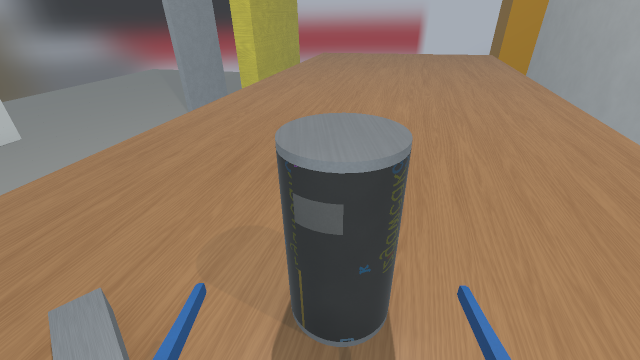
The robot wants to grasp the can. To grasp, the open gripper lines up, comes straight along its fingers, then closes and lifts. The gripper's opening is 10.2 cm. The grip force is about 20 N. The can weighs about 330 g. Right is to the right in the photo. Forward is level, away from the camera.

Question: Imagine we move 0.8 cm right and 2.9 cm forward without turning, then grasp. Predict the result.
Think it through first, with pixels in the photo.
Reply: Open fingertips: (241, 240) and (451, 241)
Their height above the table: 7.6 cm
Way in: clear.
The fingers overlap it by 0.7 cm from their tips.
They meet a corner or a slope.
That's too steep for friction to hold.
Answer: It slips out as the fingers close.

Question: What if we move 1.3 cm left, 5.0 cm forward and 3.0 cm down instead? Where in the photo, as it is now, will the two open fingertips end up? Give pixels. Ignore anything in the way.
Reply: (222, 255) and (392, 256)
